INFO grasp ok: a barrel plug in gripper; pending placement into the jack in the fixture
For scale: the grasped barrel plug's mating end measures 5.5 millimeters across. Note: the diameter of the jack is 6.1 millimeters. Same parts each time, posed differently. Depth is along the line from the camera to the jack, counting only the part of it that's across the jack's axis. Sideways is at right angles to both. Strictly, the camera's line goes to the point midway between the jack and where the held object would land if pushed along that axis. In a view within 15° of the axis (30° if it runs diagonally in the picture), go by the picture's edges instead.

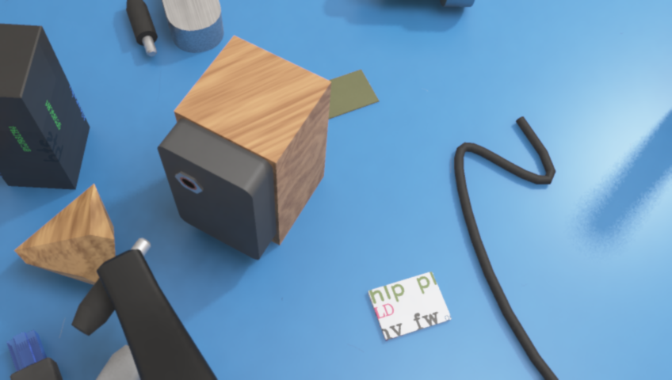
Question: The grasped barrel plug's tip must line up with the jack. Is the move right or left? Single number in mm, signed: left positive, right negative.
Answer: 0

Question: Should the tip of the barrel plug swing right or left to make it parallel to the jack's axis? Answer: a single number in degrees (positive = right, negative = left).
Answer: 0.0

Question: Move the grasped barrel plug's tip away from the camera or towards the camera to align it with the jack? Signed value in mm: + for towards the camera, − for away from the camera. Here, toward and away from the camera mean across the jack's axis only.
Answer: 0
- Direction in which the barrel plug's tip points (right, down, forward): [0.48, -0.77, 0.42]

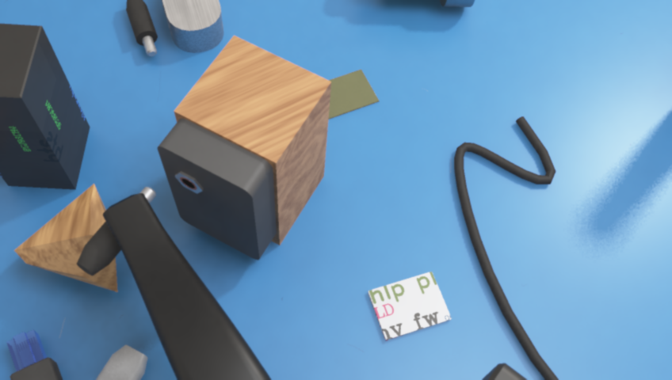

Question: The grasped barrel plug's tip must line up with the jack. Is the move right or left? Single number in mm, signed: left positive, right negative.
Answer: -10

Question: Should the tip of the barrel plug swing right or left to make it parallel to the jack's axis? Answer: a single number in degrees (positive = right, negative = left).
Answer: -2.6
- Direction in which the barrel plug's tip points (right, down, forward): [0.51, -0.74, 0.44]
